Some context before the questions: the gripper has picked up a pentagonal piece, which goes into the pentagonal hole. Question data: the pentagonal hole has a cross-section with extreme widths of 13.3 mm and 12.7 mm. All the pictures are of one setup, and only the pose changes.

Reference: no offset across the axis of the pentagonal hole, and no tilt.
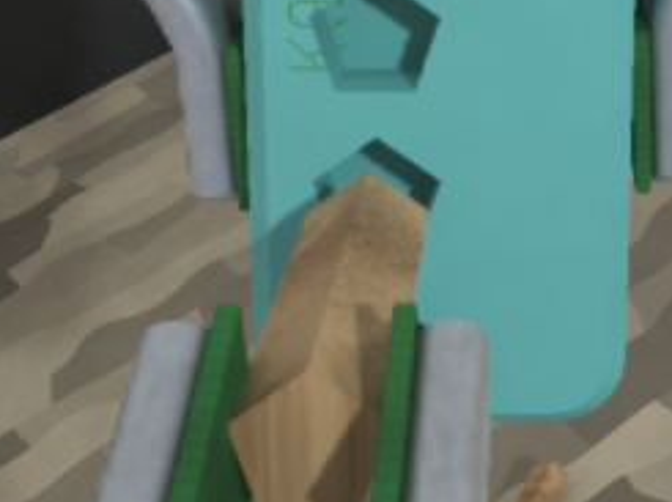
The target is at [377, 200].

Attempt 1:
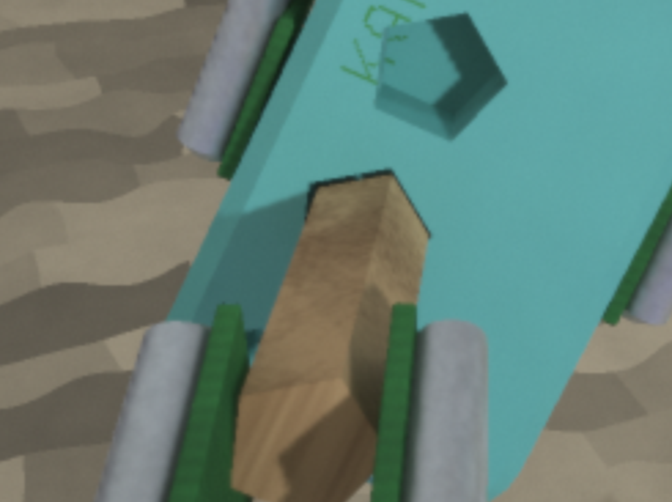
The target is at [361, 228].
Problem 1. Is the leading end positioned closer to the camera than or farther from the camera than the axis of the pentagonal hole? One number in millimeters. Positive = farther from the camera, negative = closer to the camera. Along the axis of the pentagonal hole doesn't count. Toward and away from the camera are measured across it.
-0.2
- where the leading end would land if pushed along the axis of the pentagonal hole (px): [366, 227]
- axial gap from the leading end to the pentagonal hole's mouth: 0.2 mm

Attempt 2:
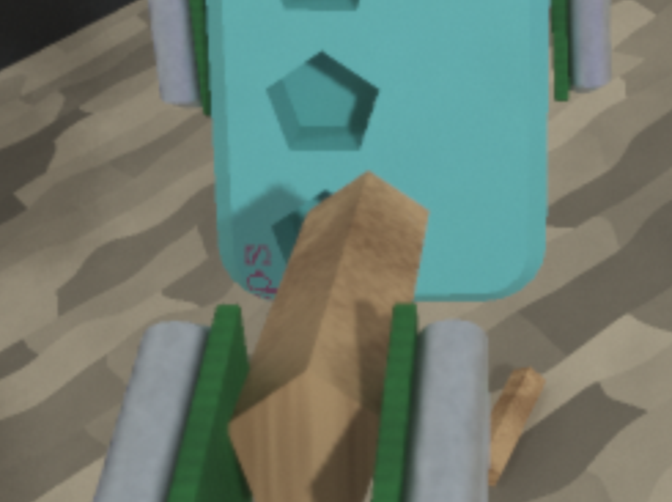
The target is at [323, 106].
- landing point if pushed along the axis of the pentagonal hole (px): [397, 118]
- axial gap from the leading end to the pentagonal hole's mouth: 28.5 mm

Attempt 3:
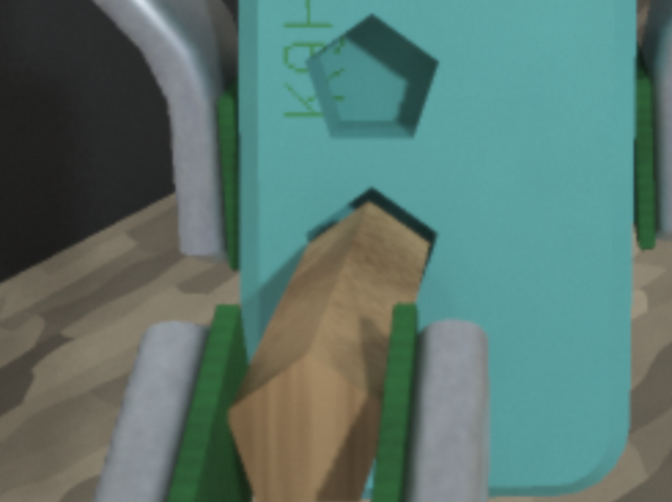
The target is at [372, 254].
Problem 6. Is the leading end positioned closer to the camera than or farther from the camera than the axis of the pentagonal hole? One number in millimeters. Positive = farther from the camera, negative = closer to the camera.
+0.1
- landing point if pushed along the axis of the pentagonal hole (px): [371, 255]
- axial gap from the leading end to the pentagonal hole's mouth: 2.1 mm
